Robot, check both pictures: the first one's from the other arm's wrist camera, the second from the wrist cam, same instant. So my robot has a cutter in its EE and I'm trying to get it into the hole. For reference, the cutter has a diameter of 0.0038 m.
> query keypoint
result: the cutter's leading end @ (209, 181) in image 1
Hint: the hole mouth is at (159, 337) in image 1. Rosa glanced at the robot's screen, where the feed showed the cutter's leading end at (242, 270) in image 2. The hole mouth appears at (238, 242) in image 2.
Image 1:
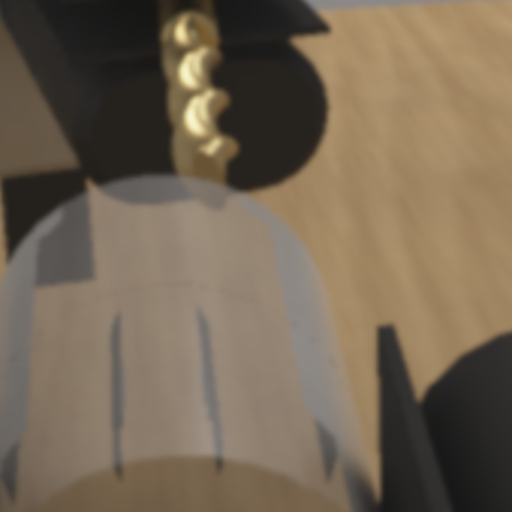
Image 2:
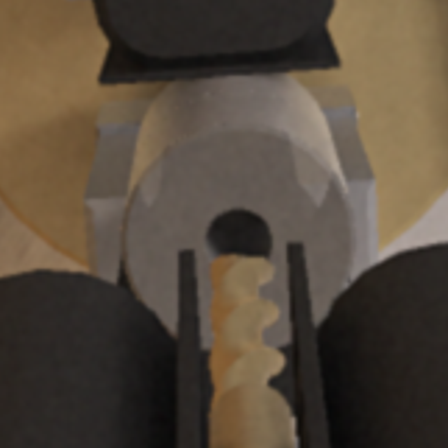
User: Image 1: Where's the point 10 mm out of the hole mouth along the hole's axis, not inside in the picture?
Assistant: (154, 263)
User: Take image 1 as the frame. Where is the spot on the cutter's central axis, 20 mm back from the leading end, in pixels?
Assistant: (195, 80)
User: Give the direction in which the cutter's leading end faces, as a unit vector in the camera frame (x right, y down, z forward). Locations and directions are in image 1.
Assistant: [-0.02, 0.48, -0.88]
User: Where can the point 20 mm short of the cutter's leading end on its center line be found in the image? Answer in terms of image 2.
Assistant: (247, 365)
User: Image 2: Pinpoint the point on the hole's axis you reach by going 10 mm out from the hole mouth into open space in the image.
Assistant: (240, 277)
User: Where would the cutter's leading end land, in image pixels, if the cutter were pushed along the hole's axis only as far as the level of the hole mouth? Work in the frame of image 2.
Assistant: (237, 193)
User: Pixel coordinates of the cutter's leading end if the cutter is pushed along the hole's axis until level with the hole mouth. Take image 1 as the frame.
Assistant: (230, 329)
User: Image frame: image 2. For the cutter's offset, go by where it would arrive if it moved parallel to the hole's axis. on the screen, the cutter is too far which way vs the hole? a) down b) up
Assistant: b
